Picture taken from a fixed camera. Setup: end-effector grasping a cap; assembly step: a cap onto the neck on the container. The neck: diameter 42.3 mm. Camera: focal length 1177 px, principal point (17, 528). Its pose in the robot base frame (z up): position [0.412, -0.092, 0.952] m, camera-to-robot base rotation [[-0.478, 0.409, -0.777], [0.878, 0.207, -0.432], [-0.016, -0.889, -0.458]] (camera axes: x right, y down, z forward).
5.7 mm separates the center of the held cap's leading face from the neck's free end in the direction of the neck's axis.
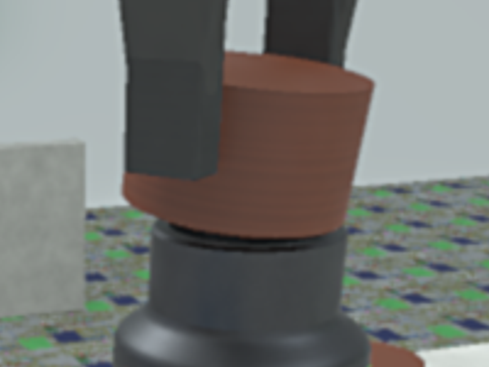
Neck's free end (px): (248, 224)
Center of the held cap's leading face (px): (231, 204)
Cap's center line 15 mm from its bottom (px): (244, 130)
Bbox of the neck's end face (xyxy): [154, 204, 344, 247]
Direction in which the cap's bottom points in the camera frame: [-0.08, 0.86, 0.50]
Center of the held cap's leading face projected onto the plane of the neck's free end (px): (229, 231)
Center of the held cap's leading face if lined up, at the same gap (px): (250, 197)
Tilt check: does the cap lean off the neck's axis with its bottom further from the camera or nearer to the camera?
Further
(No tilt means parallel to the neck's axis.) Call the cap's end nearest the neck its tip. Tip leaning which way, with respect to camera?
Away from the camera.
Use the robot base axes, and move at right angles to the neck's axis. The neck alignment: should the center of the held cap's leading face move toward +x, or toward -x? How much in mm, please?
8 mm -x
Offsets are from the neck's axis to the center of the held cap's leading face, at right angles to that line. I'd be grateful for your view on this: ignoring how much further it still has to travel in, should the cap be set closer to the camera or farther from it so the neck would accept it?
farther
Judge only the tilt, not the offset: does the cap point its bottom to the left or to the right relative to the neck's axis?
Left
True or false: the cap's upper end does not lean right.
false
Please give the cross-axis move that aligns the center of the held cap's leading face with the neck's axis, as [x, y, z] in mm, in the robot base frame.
[-7.9, 1.5, 0.0]
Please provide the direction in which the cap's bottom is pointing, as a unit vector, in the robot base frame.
[0.00, -0.11, -0.99]
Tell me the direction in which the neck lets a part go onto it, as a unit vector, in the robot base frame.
[0.00, 0.00, -1.00]
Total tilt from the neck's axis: 6°
